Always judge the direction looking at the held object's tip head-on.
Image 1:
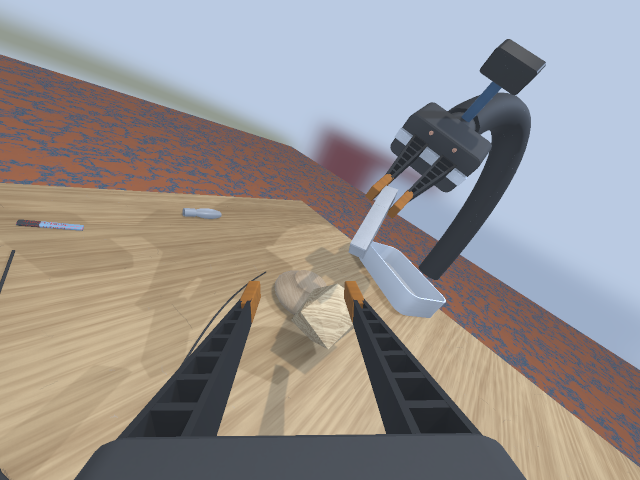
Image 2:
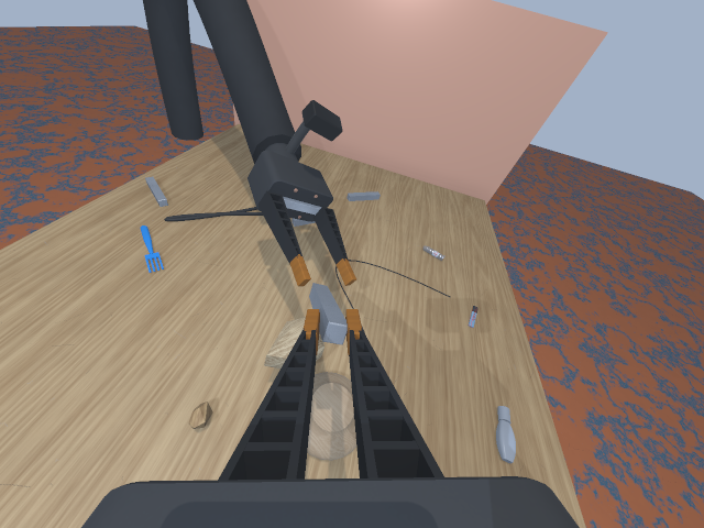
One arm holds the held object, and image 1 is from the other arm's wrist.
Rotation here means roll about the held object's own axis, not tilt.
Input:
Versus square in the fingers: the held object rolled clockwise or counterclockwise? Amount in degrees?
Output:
17° counterclockwise
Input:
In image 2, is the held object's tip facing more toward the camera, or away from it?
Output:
away
